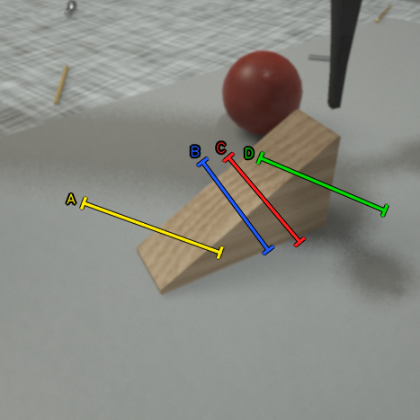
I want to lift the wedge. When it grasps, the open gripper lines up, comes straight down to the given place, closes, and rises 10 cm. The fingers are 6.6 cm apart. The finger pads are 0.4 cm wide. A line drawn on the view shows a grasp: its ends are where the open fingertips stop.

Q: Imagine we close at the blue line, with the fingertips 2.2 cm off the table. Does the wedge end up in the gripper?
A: Yes.
